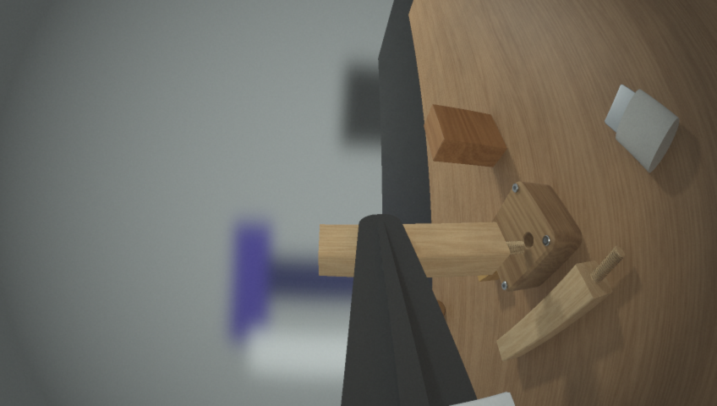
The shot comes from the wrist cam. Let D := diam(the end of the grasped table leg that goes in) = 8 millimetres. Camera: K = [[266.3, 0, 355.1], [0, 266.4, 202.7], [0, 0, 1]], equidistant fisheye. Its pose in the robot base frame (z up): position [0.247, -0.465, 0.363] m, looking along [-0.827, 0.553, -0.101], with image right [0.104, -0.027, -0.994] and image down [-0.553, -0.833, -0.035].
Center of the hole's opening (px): (528,240)
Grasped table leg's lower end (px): (521,247)
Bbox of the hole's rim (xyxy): [523, 233, 532, 248]
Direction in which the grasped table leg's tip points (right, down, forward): [0.99, 0.03, 0.11]
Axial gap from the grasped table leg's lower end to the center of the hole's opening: 3.8 mm
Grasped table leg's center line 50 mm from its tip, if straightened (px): (452,250)
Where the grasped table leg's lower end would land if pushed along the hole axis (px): (525,246)

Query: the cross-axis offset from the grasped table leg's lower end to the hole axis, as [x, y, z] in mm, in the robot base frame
[3.7, 2.6, 0.0]

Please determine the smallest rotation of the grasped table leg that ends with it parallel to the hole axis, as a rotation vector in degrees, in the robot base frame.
[0, 0, 0]

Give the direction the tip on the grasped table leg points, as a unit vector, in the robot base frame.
[0.00, 0.00, -1.00]

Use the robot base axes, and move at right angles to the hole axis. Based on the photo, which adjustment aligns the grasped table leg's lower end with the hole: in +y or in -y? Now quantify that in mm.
+y, 2.6 mm
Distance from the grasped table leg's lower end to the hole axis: 4.5 mm
